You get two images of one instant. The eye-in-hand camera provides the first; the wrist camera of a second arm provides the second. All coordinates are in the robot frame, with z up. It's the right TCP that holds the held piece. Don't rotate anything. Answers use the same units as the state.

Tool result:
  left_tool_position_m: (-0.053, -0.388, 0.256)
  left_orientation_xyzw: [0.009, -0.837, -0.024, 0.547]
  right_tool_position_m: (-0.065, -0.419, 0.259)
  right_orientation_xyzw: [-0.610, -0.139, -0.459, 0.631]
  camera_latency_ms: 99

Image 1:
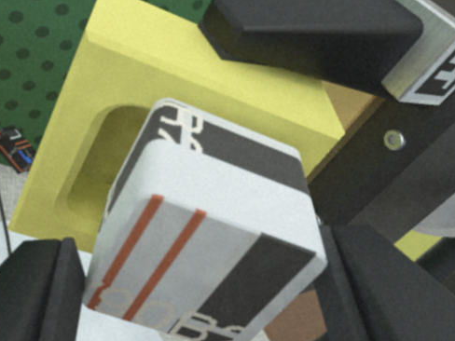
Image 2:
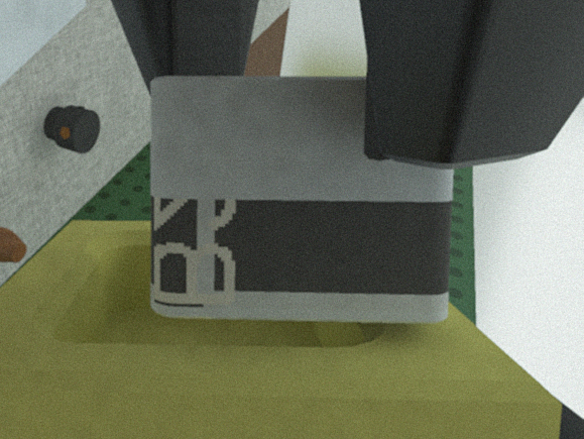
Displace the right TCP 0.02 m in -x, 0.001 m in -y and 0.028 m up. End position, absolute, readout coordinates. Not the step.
(-0.085, -0.420, 0.287)
